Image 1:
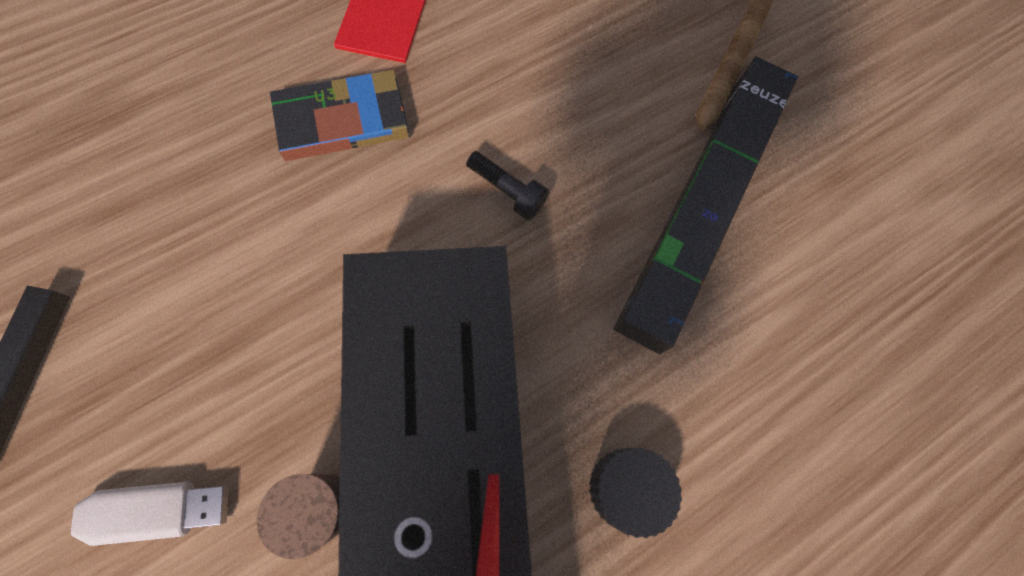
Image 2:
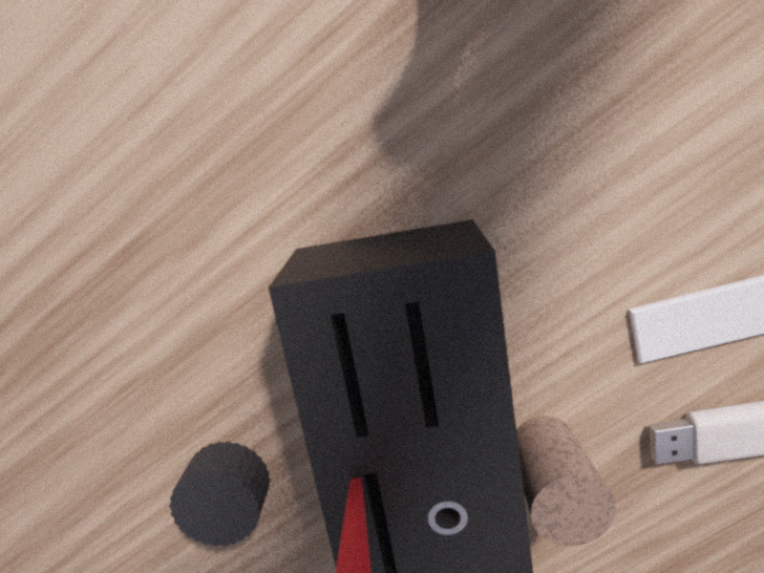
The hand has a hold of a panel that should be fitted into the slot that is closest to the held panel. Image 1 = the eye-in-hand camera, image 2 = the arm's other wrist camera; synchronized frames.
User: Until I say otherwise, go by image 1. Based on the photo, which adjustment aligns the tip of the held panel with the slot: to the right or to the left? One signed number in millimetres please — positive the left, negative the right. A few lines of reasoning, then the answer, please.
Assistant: Tip at (493, 533), slot at (476, 531)
Gap along the axis ≈ 4.9 mm
Pushed straight in, it lands at (493, 531)
Its miss has a component of 17.1 px to the right
Scale that way ≈ 3.58 px/mm
Offset = 17.1 / 3.58 = 4.8 mm
Answer: 4.8
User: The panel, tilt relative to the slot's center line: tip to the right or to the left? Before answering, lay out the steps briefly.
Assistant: Tip at (493, 533)
10 mm back along its center line: (492, 552)
If it were straight, that would be at (494, 539)
The difference has a component of 2.0 px to the left
At about 3.95 px/mm, that's 2.0 / 3.95 = 0.5 mm
Its rear end leans asin(0.5 / 10) = 3° that way, so its tip points to the right
Answer: right
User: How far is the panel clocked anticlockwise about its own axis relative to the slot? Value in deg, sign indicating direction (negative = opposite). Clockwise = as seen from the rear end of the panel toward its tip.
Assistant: -4
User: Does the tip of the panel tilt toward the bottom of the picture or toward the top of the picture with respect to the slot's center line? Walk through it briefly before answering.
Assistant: Tip at (493, 533)
10 mm back along its center line: (492, 552)
If it were straight, that would be at (494, 539)
The difference has a component of 12.6 px toward the bottom of the picture
At about 4.33 px/mm, that's 12.6 / 4.33 = 2.9 mm
Its rear end leans asin(2.9 / 10) = 17° that way, so its tip points toward the top of the picture
Answer: up
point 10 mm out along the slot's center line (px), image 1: (476, 537)
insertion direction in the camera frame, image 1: [-0.05, 0.29, 0.96]
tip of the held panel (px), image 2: (362, 541)
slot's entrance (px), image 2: (381, 526)
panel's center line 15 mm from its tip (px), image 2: (360, 570)
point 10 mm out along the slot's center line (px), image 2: (380, 555)
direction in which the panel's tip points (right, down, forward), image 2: [0.00, 0.00, 1.00]
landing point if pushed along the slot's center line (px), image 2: (363, 528)
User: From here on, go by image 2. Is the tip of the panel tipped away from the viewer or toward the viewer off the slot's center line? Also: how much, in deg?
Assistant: away, 17°
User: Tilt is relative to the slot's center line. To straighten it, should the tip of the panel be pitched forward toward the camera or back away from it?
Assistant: The tip should be pitched forward toward the camera.
